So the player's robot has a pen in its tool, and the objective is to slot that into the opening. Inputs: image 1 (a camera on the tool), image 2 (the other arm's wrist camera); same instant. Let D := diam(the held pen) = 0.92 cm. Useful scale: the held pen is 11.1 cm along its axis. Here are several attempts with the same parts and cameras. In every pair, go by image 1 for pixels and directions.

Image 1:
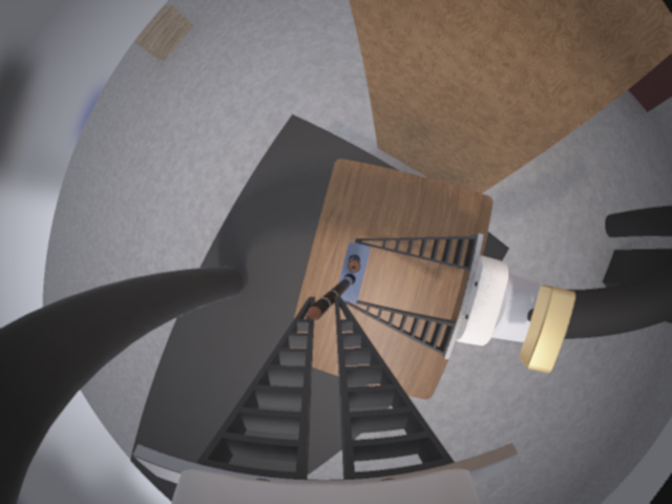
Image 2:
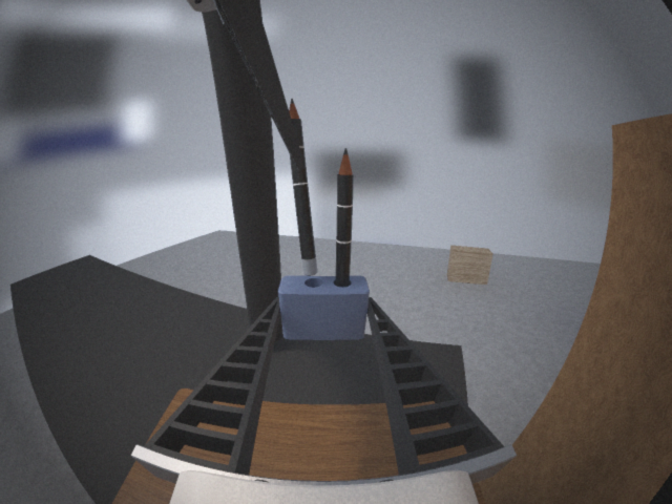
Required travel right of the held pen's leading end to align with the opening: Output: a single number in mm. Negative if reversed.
1.9

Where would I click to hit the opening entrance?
[349, 279]

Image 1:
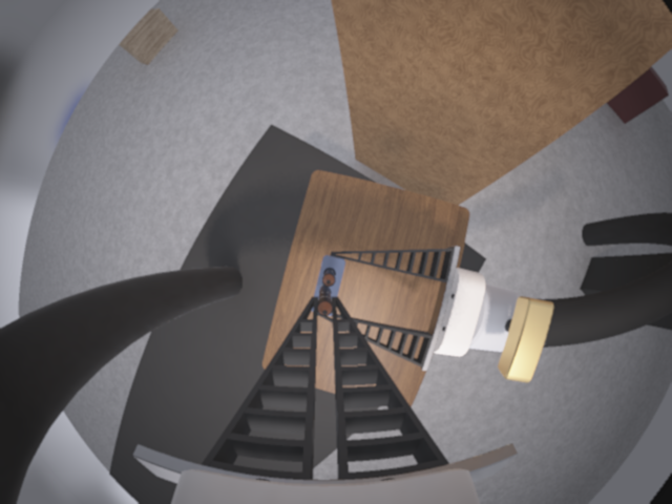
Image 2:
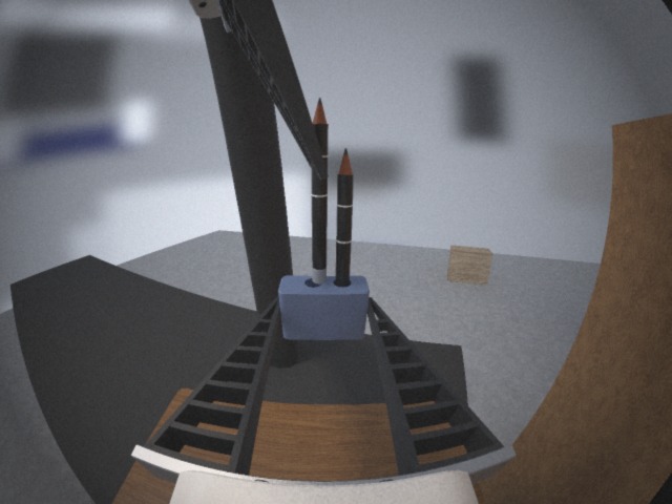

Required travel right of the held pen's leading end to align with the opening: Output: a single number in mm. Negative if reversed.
0.2

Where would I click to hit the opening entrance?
[325, 292]

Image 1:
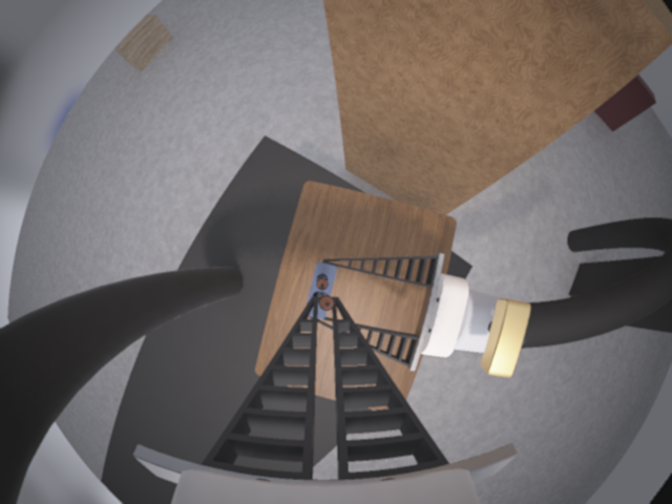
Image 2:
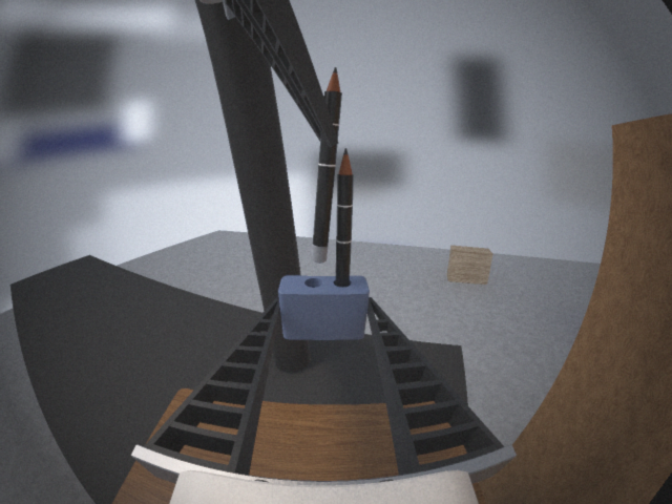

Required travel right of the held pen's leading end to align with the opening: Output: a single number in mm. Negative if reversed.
-4.3

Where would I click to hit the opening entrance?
[317, 296]

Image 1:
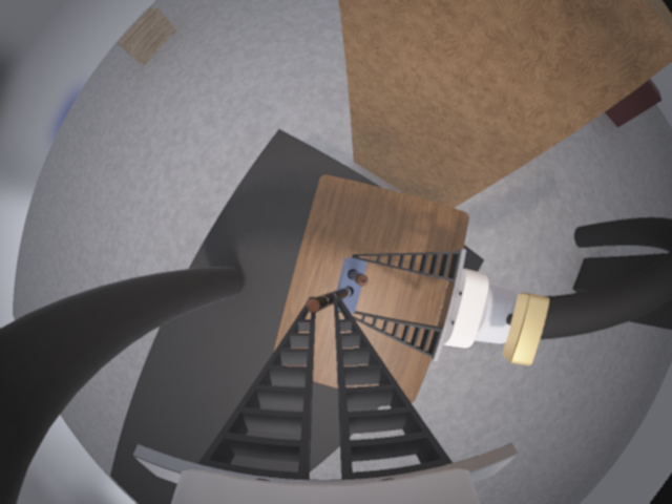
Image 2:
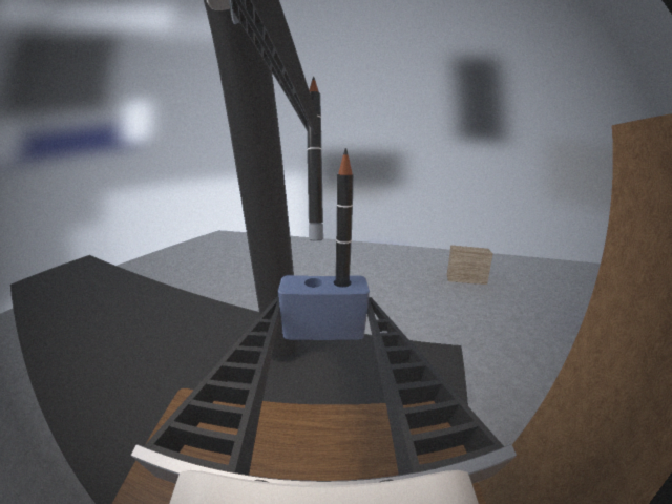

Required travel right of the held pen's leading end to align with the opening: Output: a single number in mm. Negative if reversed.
4.7

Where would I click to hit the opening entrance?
[348, 291]
